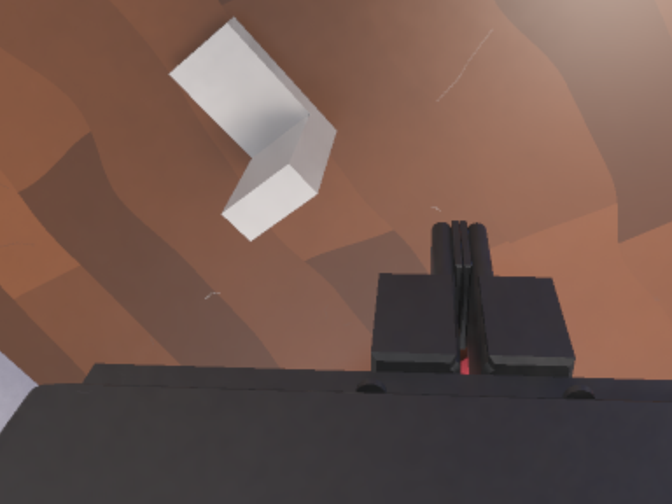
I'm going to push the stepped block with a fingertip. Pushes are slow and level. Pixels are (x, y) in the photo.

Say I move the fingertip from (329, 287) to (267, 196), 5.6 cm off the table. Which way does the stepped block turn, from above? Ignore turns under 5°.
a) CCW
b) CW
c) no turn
c
